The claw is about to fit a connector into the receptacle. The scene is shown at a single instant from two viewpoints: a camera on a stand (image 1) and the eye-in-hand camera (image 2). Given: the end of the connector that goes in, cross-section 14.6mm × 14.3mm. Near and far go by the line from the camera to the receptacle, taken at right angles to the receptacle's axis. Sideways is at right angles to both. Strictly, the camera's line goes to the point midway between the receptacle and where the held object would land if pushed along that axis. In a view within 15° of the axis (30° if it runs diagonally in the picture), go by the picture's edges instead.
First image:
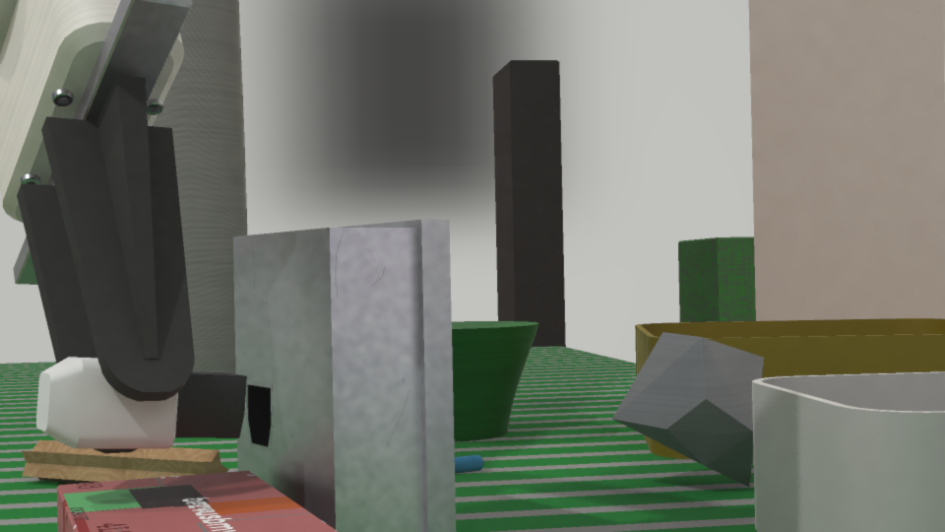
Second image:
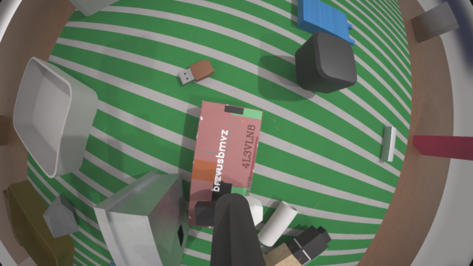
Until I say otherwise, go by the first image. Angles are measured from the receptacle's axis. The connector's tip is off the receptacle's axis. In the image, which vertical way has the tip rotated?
Down

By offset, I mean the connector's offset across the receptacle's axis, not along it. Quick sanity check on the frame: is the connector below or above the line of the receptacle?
Above

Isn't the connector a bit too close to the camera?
Yes

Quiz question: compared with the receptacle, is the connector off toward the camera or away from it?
Toward it
